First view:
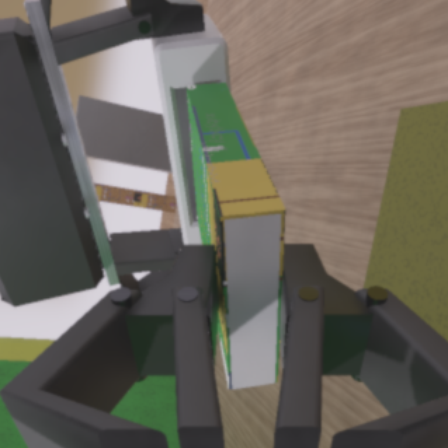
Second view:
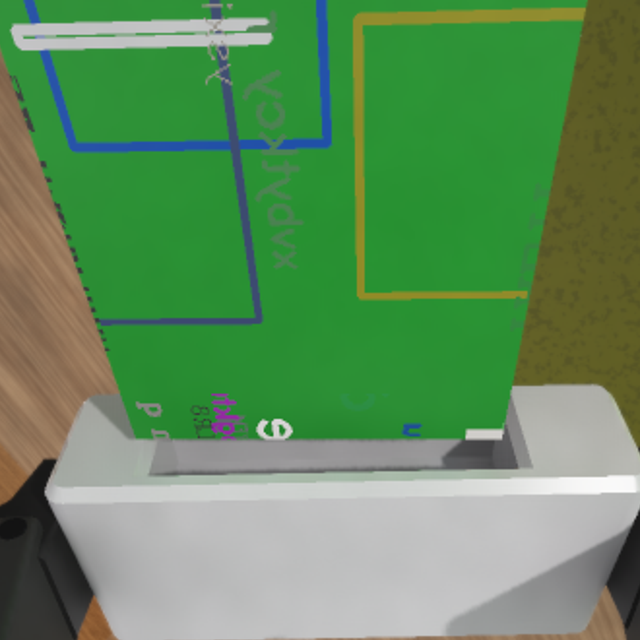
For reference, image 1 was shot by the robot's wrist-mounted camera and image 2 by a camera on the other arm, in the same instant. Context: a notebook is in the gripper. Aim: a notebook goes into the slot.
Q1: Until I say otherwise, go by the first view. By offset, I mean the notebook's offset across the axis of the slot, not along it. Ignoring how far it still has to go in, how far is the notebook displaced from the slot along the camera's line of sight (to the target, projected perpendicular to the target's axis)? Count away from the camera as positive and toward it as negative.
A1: -1.8 mm

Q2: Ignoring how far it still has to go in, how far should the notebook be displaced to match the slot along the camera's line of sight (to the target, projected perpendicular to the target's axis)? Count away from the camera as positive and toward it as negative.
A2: +1.8 mm

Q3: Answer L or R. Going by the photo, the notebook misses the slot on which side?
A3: R

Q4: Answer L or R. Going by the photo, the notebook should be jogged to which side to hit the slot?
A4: L

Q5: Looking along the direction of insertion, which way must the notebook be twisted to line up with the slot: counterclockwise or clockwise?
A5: counterclockwise
